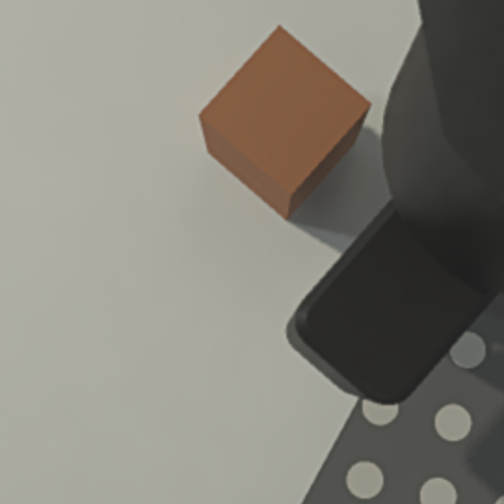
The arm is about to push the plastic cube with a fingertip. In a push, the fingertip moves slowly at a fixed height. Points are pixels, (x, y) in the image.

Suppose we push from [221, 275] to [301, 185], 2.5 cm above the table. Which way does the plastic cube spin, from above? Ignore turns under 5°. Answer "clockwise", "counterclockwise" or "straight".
counterclockwise
